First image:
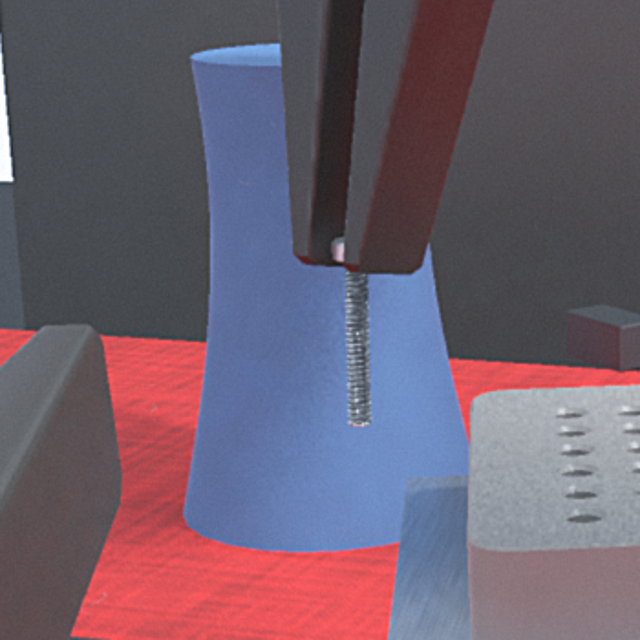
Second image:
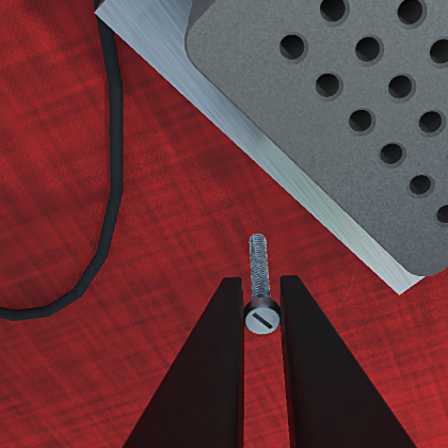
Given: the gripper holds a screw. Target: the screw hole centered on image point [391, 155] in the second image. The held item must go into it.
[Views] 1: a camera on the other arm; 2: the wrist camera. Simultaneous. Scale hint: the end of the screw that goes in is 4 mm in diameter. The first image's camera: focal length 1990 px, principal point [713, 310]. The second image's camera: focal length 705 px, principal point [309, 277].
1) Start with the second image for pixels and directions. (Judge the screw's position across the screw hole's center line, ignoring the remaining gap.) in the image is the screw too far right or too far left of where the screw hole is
too far left
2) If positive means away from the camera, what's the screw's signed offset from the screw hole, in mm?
+11.6 mm
